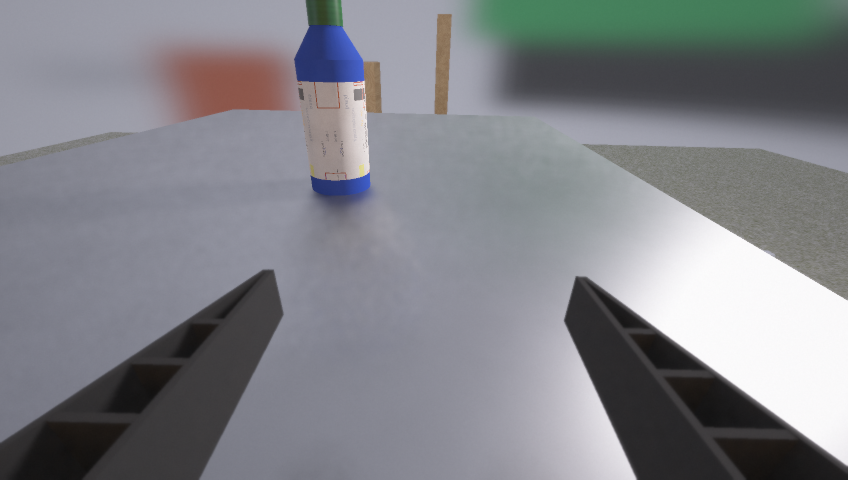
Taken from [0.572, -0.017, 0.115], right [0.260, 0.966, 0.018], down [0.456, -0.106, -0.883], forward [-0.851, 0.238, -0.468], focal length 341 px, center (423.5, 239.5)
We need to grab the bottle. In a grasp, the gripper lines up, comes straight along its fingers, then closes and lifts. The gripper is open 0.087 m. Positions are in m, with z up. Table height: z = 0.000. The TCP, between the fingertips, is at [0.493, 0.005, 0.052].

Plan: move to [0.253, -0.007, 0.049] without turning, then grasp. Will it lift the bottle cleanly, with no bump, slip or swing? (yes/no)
no
